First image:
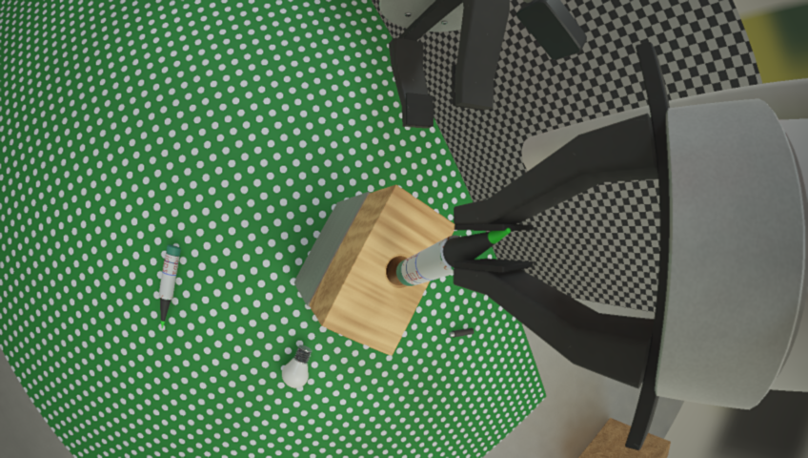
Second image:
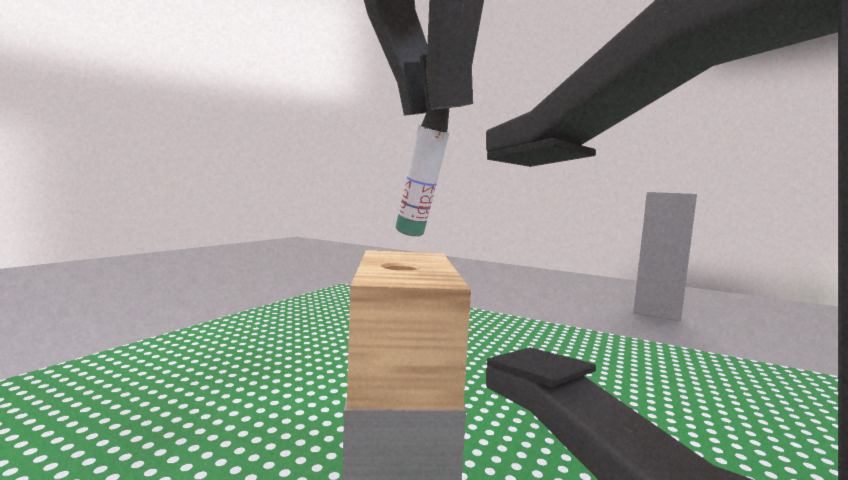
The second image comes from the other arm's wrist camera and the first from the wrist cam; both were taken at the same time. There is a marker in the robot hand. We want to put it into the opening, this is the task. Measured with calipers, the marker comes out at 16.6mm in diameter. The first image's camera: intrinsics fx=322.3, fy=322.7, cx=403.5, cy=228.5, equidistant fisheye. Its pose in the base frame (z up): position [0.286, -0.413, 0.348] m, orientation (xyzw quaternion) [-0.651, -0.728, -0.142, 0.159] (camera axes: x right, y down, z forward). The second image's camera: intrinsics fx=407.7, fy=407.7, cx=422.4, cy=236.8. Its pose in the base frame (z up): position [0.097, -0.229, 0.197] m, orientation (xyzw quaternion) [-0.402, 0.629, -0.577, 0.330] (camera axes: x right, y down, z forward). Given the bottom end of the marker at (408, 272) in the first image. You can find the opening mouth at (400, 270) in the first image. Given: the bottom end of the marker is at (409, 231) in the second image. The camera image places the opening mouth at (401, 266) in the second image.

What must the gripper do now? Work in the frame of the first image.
Tilt the marker's rear end 14° toward the bottom of the picture and 7° away from the viewer, pivoting on its leading end. Move the marker 3.8 mm away from the viewer. Then push it straight in.
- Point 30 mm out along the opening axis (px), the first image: (421, 277)
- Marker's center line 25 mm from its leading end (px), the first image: (426, 265)
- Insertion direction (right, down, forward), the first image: [-0.42, 0.00, 0.91]
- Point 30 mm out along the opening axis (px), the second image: (403, 213)
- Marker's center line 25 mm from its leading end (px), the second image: (419, 189)
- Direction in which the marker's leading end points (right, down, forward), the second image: [-0.23, 0.92, 0.31]
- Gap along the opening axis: 20.0 mm
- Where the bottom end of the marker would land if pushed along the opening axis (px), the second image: (407, 266)
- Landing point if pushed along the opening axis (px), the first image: (395, 269)
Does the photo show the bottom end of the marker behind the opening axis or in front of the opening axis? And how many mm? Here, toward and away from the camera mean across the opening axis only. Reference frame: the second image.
Behind, 0.7 mm
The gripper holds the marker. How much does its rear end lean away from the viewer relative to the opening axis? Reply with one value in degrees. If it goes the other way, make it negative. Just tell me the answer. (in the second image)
-12
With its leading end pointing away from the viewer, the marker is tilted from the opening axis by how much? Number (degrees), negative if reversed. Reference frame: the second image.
12
